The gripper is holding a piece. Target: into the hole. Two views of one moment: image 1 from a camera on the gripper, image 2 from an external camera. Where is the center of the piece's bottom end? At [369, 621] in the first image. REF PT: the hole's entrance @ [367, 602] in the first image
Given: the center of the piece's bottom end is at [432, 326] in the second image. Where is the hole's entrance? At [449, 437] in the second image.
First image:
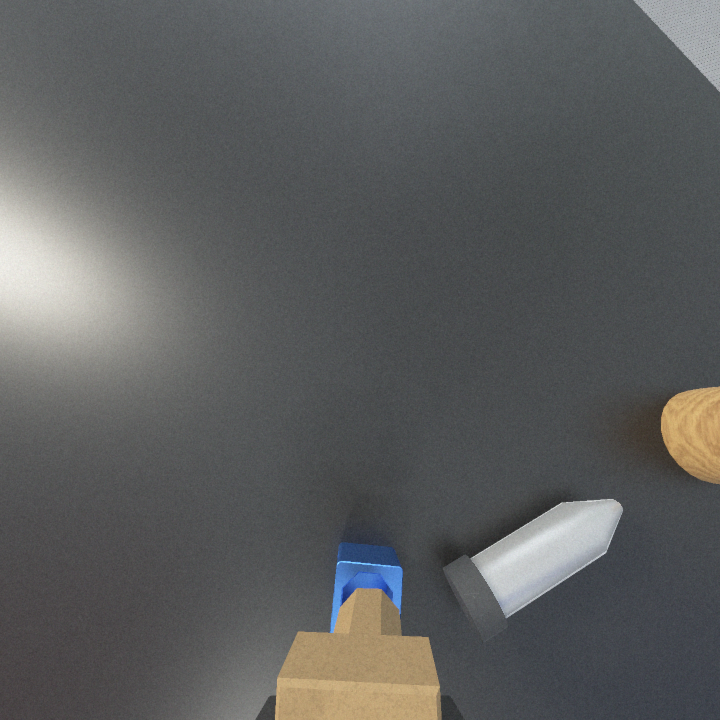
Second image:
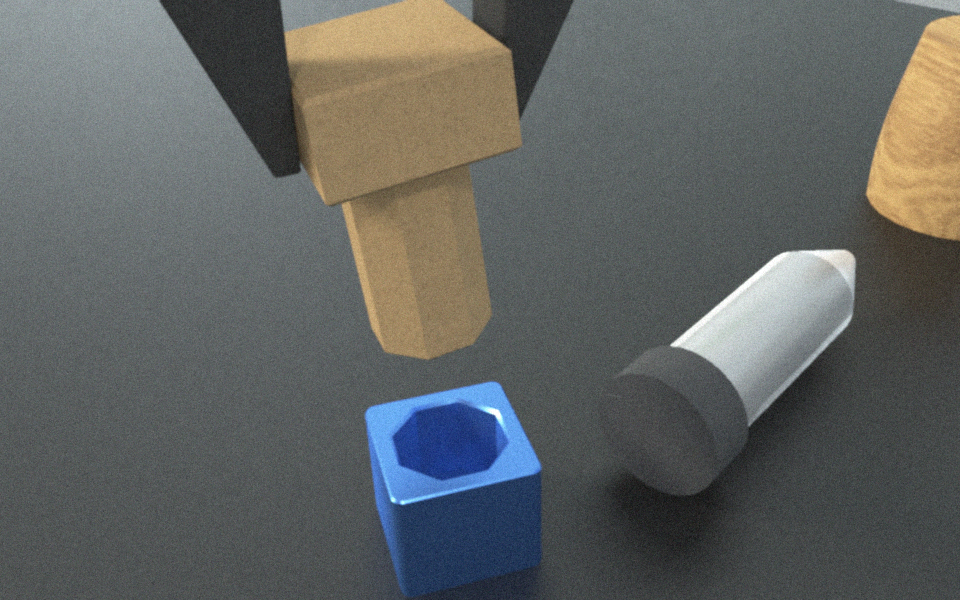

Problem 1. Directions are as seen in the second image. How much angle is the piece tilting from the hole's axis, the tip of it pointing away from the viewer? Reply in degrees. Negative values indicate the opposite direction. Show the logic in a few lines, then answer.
Tip at [432, 326]
50 mm back along its center line: [387, 98]
If it were straight, that would be at [415, 93]
The difference has a component of 2.6 px toward the viewer
At about 2.12 px/mm, that's 2.6 / 2.12 = 1.2 mm
Its back end leans asin(1.2 / 50) = 1° that way, so its tip points away from the viewer
So: +1
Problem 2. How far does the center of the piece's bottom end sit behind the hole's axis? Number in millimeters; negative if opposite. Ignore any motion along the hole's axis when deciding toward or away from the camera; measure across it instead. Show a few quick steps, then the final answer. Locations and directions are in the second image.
The second image: tip at [432, 326], hole at [449, 437]
The first image: tip at [369, 621], hole at [367, 602]
Let g be the gap along the axis, d the offset away from the second image's camera, and s the offset to the right in the second image
s ≈ -2.0 mm
In the second image it looks 22.7 mm out along the axis: 0.75 g + 0.66 d = 22.7
In the first image it looks 5.6 mm out along the axis: 0.41 g - 0.83 d + 0.37 s = 5.6
Solving: g = 25.8 mm, d = 5.1 mm
So: +5.1
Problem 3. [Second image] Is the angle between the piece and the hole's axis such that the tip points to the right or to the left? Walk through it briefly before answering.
Tip at [432, 326]
50 mm back along its center line: [387, 98]
If it were straight, that would be at [415, 93]
The difference has a component of 28.4 px to the left
At about 5.7 px/mm, that's 28.4 / 5.7 = 5.0 mm
Its back end leans asin(5.0 / 50) = 6° that way, so its tip points to the right
So: right
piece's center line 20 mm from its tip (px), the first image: [366, 656]
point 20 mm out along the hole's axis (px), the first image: [370, 628]
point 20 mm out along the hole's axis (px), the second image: [445, 362]
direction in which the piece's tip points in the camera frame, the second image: [0.13, 0.81, 0.57]
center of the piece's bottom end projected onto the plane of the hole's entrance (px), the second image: [439, 423]
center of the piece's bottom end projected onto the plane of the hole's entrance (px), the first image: [366, 589]
